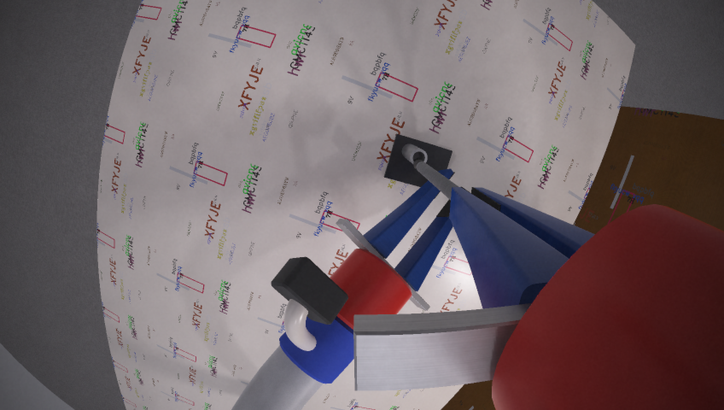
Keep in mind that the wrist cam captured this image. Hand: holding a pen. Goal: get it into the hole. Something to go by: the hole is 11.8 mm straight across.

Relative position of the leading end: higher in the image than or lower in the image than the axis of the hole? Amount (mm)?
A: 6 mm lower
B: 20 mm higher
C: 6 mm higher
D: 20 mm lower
A
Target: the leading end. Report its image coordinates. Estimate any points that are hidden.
(418,164)
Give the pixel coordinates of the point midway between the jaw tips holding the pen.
(465,202)
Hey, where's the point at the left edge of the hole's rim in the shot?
(412,157)
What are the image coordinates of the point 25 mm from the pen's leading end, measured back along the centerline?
(424,169)
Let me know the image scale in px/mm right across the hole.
1.0
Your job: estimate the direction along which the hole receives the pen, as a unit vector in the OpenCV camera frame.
[-0.04, -0.30, 0.95]
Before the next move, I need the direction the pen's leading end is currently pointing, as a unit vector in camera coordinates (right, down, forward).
[-0.04, -0.30, 0.95]
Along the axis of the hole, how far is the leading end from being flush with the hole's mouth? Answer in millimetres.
Unclear from this far: about 0 to 21 mm. A closer look would settle it.
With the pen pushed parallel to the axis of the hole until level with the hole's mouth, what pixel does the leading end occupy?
(418,164)
